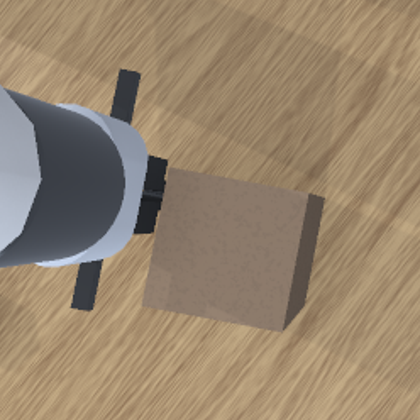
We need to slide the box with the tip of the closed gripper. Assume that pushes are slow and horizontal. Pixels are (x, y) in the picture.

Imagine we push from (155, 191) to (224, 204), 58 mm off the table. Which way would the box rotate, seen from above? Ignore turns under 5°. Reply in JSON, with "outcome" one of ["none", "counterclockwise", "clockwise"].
{"outcome": "clockwise"}
